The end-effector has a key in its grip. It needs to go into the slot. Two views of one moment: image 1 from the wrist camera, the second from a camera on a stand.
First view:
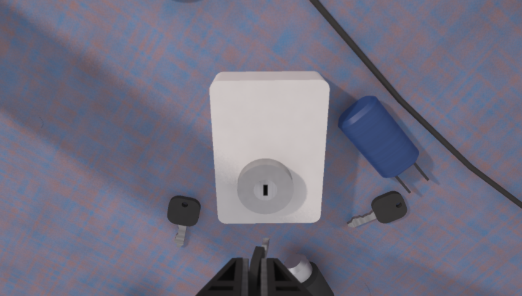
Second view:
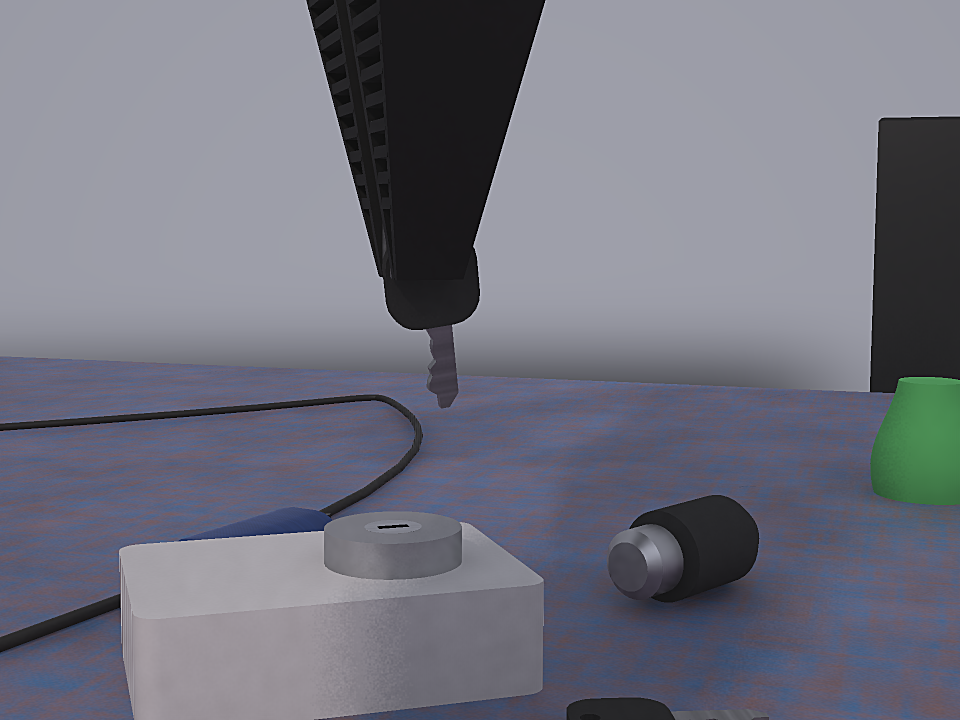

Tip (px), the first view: [267, 239]
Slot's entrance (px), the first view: [265, 190]
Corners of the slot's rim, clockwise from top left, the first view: [263, 184], [267, 184], [267, 195], [263, 195]
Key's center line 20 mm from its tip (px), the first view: [260, 263]
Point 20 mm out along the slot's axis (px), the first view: [266, 211]
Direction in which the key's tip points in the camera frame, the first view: [0.16, -0.25, 0.96]
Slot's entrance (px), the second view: [393, 526]
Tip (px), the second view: [444, 406]
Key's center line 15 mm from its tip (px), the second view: [437, 341]
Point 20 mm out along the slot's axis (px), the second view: [392, 437]
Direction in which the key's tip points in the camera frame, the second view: [0.09, 0.95, 0.31]
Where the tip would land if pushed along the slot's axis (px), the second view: [444, 522]
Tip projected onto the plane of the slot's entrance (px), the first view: [265, 209]

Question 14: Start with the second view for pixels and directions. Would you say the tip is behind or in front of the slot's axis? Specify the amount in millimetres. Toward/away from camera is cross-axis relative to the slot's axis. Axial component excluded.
3.3 mm behind

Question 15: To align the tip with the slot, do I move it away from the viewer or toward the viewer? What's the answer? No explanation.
Toward

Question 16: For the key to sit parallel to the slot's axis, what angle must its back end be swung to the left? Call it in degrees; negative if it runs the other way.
-6

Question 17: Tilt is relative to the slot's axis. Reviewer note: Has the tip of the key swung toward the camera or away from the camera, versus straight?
The tip has swung 12° away from the camera.

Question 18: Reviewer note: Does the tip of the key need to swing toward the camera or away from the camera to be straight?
The tip needs to swing 12° toward the camera.
